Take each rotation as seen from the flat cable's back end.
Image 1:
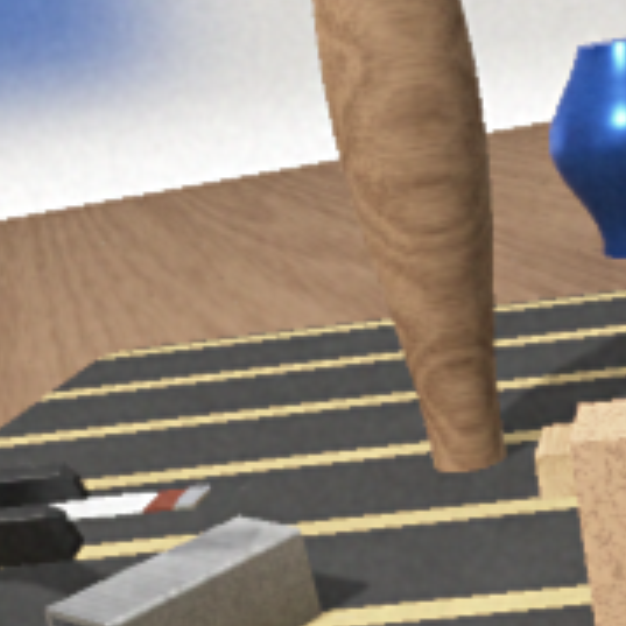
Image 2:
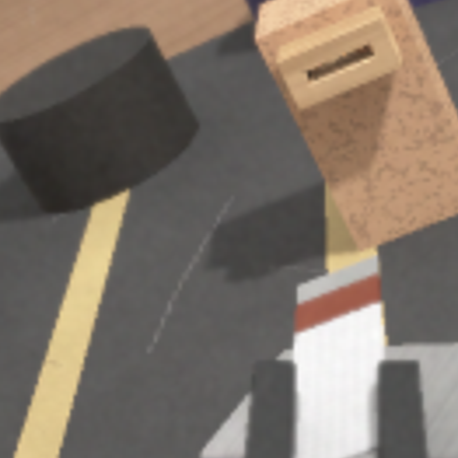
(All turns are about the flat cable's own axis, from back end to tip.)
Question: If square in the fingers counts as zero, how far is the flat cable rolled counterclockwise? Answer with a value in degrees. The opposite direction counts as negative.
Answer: 24.1
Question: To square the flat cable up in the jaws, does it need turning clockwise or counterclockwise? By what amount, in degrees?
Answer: 24.1 degrees clockwise
